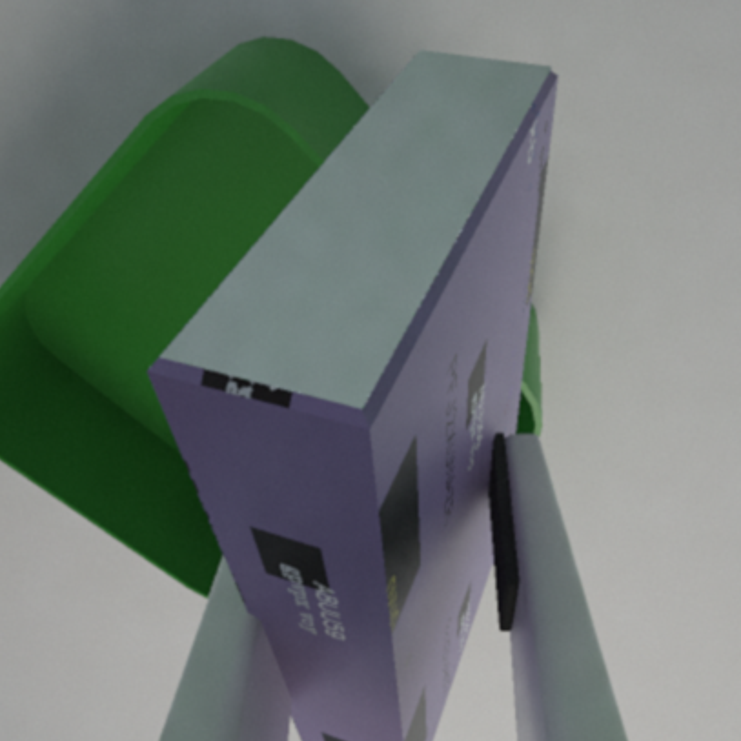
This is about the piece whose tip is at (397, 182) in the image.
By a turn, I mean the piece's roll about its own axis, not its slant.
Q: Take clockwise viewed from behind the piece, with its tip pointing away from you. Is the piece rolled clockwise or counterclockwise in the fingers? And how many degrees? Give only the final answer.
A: counterclockwise, 19.9°
